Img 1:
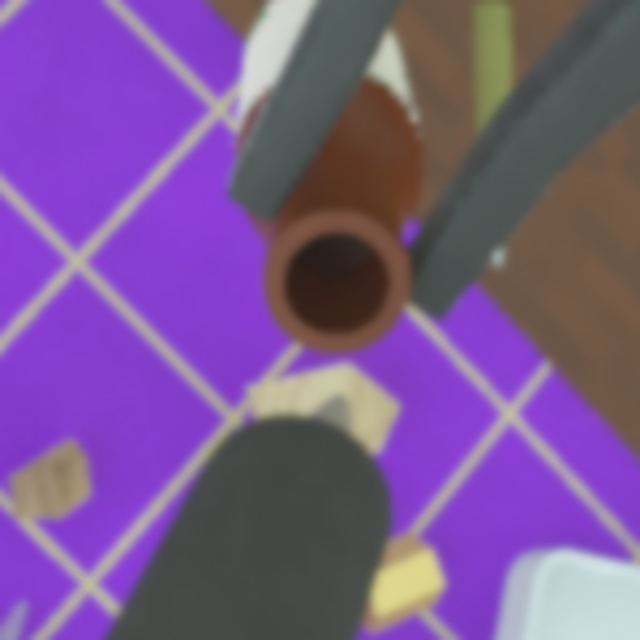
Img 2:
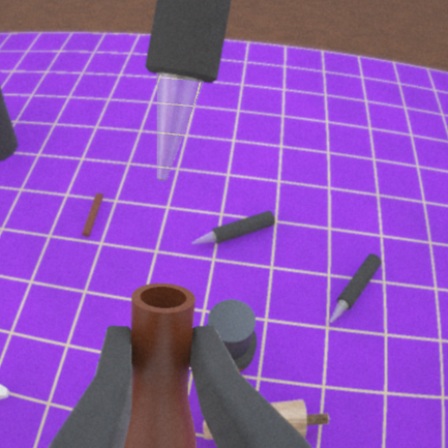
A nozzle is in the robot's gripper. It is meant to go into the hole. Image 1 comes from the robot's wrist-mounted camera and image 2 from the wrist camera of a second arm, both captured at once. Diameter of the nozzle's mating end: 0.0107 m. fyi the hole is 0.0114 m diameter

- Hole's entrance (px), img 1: (336, 283)
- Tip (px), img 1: (338, 405)
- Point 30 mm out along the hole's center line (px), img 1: (341, 377)
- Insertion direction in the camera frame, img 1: [0.10, -0.30, 0.95]
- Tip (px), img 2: (161, 179)
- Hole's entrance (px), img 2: (163, 297)
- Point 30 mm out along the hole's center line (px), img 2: (169, 177)
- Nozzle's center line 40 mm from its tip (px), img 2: (192, 8)
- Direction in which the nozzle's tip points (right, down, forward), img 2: [-0.17, 0.95, 0.25]
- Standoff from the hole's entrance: 28.8 mm
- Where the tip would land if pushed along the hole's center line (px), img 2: (157, 291)
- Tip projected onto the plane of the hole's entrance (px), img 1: (334, 312)
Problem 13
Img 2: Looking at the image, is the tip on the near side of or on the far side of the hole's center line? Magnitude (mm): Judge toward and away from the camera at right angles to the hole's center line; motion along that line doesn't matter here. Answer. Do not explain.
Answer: Far side, 2.7 mm
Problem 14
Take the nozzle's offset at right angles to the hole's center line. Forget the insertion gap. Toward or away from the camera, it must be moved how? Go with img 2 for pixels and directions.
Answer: Toward the camera
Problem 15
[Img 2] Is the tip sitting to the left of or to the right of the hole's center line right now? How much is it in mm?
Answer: Left, 1.6 mm
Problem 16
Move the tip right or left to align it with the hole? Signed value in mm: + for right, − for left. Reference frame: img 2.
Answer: 1.6
